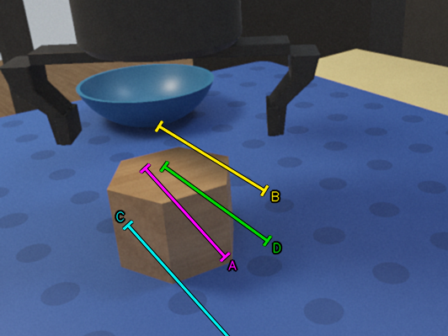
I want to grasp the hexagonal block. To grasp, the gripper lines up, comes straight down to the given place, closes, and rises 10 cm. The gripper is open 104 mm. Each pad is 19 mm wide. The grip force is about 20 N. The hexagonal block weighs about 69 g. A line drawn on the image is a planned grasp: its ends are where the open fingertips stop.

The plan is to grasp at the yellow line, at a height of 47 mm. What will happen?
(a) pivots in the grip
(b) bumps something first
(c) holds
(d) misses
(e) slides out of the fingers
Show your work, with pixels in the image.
Open fingertips: (159, 126) and (264, 190)
Way in: clear.
Between the pads: nothing. They close 3 mm short of it.
Answer: d
